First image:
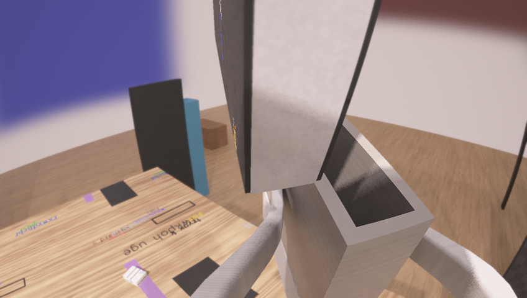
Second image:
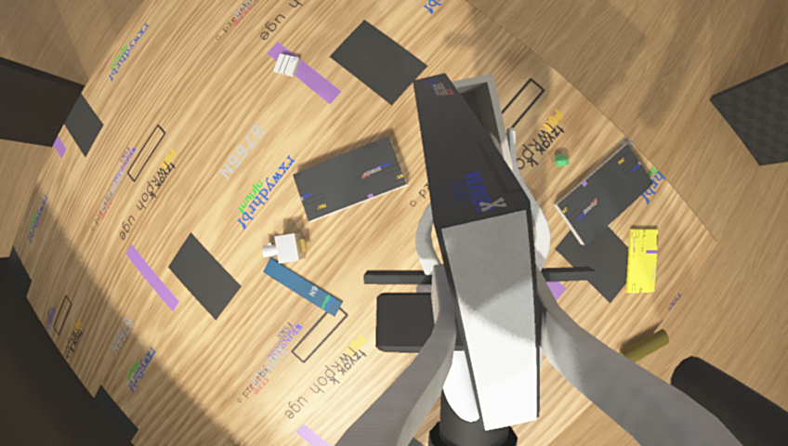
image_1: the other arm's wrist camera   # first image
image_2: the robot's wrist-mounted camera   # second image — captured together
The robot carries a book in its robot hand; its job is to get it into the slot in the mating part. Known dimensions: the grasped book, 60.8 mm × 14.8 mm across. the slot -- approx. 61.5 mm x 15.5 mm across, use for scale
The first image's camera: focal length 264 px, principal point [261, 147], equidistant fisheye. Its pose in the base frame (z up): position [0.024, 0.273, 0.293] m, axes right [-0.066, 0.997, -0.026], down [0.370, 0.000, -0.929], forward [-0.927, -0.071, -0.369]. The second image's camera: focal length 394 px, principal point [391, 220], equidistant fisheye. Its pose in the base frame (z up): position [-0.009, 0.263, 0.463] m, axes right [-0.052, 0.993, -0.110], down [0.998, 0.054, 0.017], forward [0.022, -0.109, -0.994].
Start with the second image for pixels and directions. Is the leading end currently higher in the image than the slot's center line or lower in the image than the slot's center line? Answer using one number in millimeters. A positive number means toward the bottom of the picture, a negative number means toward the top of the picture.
-2
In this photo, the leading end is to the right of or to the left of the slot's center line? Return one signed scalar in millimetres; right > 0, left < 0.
-22
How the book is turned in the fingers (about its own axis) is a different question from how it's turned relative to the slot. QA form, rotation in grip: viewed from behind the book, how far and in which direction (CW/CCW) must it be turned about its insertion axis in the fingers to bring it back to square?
15° CW
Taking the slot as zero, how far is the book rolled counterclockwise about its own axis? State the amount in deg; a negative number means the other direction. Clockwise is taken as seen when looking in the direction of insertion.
1
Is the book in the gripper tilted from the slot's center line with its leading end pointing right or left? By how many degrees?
2 deg left
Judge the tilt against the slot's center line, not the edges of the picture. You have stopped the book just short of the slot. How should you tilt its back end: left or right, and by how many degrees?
Left, 2°
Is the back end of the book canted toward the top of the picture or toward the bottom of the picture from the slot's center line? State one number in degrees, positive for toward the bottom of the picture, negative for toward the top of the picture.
17
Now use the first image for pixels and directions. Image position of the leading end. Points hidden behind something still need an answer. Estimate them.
[252, 88]
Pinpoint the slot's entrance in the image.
[330, 139]
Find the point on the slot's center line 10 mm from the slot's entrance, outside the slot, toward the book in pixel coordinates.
[335, 107]
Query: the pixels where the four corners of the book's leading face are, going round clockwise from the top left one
[216, 39], [255, 36], [316, 181], [248, 193]
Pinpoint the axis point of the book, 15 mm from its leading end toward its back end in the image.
[253, 37]
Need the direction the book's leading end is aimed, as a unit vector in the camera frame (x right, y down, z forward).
[-0.04, 0.63, 0.77]
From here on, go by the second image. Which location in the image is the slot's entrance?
[485, 144]
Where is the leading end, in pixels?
[444, 139]
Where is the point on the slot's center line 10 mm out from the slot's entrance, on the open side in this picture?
[489, 145]
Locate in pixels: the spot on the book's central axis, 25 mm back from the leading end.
[450, 158]
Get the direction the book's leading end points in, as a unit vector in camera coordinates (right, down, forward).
[0.03, -0.50, 0.87]
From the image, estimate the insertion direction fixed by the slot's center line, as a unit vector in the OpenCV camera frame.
[0.07, -0.23, 0.97]
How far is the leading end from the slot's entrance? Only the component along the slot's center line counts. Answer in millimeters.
14 mm
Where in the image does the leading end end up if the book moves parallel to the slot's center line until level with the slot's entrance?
[442, 138]
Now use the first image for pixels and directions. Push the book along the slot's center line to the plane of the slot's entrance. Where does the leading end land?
[252, 133]
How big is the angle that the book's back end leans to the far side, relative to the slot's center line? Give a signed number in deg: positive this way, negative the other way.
-16
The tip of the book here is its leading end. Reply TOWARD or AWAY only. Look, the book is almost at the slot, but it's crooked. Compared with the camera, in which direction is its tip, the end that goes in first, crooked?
AWAY
